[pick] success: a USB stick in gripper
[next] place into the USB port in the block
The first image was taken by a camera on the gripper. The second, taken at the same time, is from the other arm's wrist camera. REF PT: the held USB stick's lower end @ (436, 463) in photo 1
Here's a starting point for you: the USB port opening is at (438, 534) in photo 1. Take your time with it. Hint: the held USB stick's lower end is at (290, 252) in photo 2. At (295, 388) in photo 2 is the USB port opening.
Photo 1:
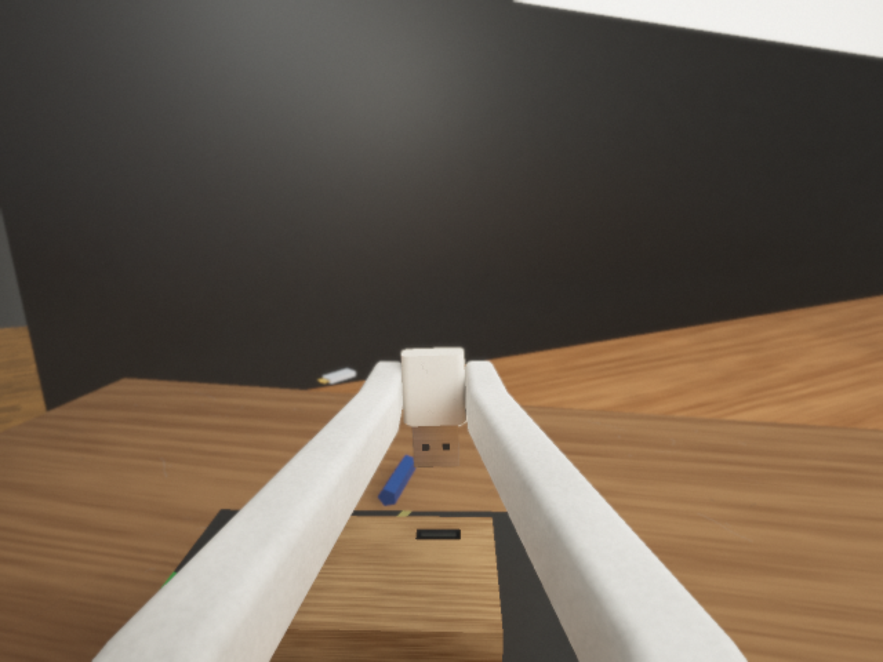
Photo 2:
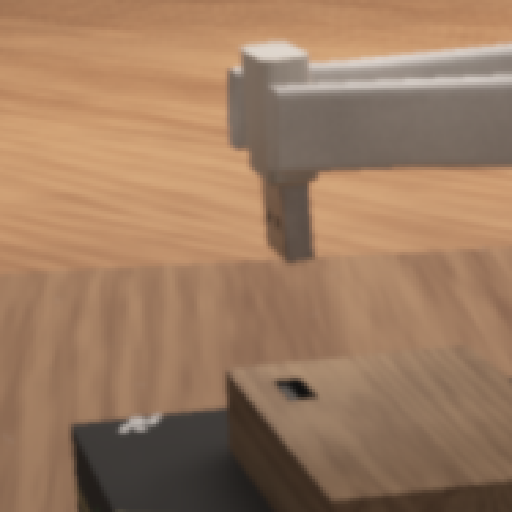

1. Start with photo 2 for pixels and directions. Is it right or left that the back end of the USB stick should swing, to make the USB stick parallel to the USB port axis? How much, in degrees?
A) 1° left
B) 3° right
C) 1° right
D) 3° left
B
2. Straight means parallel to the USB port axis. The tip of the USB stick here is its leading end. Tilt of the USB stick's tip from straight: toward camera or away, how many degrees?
Away, 2°
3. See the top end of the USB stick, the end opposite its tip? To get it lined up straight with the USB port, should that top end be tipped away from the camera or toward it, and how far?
Away from the camera, 2 degrees.
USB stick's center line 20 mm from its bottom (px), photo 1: (434, 391)
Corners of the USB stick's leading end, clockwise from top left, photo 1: (414, 460), (459, 459), (459, 466), (413, 468)
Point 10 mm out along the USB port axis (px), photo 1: (437, 502)
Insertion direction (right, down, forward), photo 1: [0.02, 0.97, 0.26]
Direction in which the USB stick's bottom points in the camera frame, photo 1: [0.03, 0.98, 0.21]
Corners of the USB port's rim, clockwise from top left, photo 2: (271, 380), (300, 377), (319, 397), (289, 401)
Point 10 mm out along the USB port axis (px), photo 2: (293, 326)
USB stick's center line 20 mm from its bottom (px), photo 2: (279, 122)
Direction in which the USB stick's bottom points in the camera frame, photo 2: [0.08, 0.91, 0.40]
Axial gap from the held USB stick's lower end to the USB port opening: 21.6 mm
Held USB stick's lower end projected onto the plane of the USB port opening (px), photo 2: (295, 388)
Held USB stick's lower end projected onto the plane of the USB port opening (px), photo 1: (438, 534)
